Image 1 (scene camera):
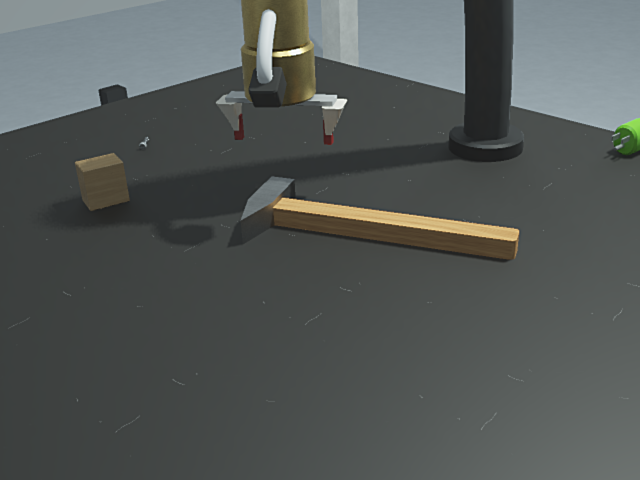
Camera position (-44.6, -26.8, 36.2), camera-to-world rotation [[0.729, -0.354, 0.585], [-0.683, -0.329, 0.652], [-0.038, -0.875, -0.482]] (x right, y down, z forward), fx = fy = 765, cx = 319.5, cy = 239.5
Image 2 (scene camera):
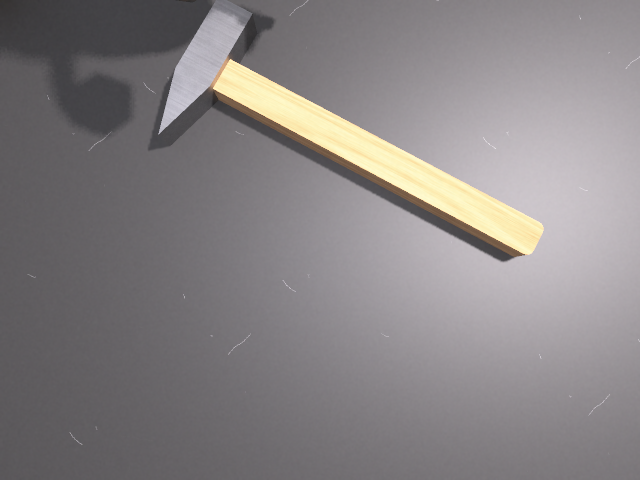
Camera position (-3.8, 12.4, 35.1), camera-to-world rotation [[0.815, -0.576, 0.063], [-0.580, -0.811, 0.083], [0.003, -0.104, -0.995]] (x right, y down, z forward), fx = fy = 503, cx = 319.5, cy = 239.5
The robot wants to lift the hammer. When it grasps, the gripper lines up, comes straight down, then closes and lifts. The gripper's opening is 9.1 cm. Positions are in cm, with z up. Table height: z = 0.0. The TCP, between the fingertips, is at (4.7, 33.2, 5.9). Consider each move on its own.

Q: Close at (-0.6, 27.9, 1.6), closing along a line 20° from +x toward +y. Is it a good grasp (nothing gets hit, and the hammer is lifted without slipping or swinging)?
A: Yes

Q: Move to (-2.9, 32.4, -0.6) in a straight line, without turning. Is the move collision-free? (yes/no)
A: no

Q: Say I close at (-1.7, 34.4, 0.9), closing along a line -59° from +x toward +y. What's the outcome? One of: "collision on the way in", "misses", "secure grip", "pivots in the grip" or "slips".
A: collision on the way in

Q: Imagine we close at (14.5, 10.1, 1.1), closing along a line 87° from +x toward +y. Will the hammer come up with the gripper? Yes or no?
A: No

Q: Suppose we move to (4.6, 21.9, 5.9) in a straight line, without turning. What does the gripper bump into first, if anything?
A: Nothing

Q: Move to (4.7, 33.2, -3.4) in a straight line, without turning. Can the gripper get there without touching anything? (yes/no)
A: no

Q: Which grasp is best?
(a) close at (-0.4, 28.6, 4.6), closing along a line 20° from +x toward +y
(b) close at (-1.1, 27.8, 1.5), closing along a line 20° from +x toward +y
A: (b)

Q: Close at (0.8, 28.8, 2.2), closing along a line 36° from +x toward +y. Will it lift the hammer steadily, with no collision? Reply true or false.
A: false

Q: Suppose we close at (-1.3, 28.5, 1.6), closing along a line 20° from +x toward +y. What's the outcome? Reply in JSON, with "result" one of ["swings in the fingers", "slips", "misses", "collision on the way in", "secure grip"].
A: {"result": "collision on the way in"}
